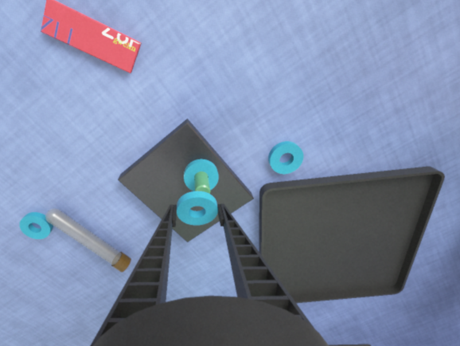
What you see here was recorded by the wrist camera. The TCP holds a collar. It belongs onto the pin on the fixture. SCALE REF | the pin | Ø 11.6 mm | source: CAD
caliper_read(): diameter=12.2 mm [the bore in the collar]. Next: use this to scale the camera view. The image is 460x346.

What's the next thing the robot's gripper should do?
Swing the collar's back end 12° to the near side, pivoting on its leading end. Move the collar 5.1 mm right and 3.3 mm to the near side. Then slide it straight on.
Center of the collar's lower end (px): (196, 205)
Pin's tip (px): (202, 192)
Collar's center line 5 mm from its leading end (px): (197, 210)
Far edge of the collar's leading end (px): (198, 218)
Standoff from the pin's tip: 11.4 mm
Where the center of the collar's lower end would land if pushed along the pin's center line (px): (196, 196)
